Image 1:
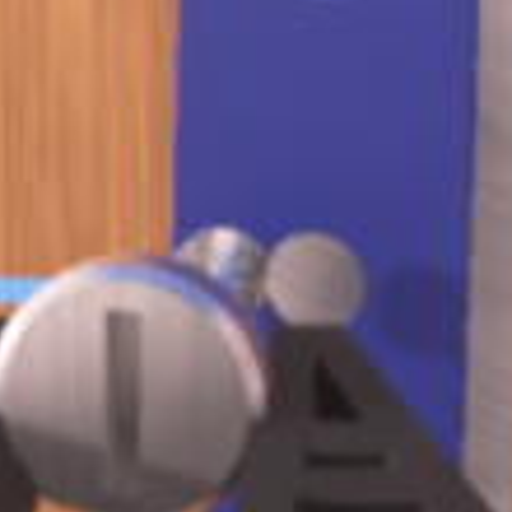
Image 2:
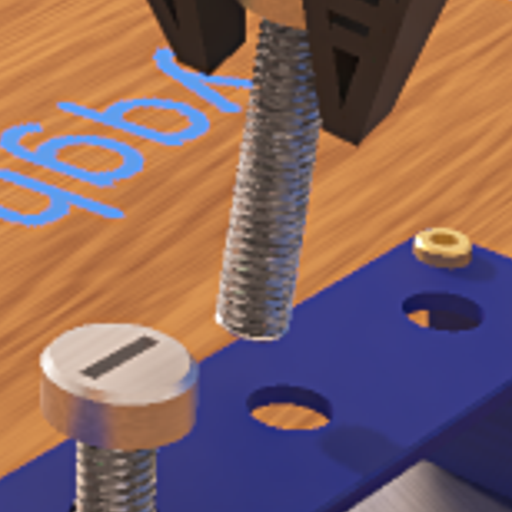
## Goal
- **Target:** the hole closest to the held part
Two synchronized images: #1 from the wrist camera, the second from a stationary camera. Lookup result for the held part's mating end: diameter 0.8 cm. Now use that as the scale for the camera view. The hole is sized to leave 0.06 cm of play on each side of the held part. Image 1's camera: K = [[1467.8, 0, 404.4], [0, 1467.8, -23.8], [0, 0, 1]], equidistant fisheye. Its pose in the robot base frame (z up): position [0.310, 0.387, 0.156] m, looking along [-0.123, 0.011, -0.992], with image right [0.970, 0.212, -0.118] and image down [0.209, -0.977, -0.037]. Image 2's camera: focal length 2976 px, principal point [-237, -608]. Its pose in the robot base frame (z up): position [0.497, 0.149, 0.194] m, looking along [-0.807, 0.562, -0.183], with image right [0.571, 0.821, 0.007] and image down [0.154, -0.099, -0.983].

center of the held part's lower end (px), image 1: [222, 274]
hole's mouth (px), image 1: [312, 285]
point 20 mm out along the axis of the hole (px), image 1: [263, 331]
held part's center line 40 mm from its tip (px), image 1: [136, 386]
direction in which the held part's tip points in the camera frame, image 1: [0.00, 0.04, 1.00]
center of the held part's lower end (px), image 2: [251, 323]
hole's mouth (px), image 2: [290, 407]
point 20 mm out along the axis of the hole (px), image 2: [297, 231]
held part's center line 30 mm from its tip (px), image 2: [291, 71]
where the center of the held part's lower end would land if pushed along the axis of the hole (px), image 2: [249, 379]
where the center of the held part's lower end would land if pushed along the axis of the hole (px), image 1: [240, 262]
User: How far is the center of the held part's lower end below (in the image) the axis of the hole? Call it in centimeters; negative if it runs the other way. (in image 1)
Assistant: -0.19
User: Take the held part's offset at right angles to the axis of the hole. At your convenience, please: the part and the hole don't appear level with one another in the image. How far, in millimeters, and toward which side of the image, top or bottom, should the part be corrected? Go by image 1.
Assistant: Toward the bottom, 1.9 mm
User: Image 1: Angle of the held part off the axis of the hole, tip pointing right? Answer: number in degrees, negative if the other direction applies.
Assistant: -7
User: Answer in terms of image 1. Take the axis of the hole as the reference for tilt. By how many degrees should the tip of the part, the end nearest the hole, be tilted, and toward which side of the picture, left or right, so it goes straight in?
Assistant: 7° to the right
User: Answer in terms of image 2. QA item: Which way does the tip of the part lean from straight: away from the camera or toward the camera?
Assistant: The tip leans 3° away from the camera.
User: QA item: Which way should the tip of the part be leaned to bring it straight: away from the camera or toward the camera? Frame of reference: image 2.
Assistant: The tip should be leaned 3° toward the camera.
